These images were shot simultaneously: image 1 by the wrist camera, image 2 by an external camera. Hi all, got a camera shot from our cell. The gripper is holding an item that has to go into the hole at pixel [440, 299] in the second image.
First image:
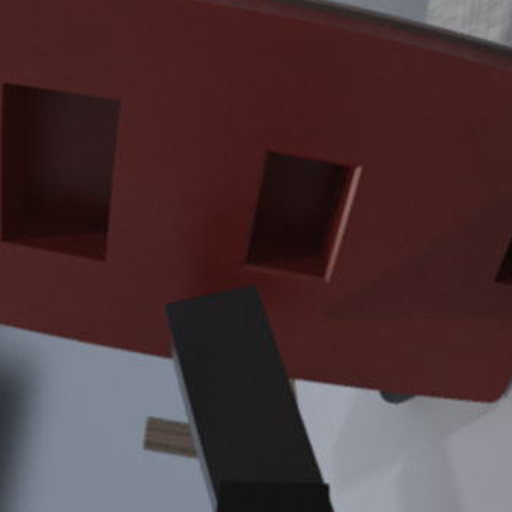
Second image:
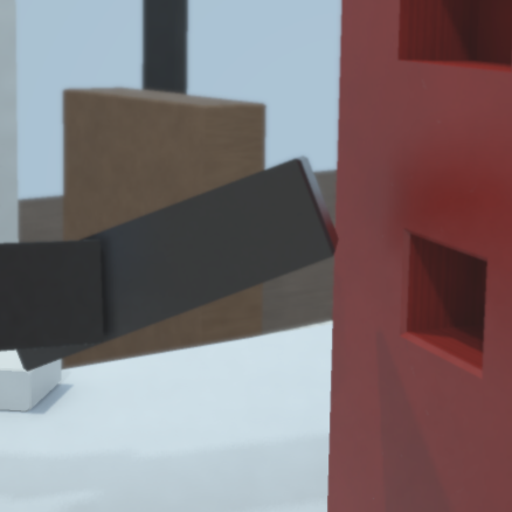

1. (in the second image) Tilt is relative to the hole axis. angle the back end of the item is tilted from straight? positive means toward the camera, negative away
-27.8°

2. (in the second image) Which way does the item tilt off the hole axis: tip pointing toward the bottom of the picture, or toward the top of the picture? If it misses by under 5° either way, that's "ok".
Up

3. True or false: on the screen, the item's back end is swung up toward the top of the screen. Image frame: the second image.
False

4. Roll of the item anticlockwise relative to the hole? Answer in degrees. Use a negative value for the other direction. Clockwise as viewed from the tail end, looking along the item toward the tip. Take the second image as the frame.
10.9

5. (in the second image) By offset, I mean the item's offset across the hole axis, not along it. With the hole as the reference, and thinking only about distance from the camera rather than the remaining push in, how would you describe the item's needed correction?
Closer to the camera

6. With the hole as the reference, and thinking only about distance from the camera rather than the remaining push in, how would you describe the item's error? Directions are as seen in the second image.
Further from the camera than the target
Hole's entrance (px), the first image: (298, 219)
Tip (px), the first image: (210, 324)
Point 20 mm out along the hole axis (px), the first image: (302, 264)
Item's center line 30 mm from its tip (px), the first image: (246, 446)
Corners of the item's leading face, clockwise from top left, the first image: (167, 303), (252, 284), (246, 341), (175, 357)
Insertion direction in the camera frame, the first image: [0.03, -0.47, 0.88]
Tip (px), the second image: (321, 201)
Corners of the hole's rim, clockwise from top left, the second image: (405, 233), (484, 262), (479, 372), (402, 332)
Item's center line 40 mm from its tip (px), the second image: (133, 272)
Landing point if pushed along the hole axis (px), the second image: (389, 198)
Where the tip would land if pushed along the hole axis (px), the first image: (216, 287)
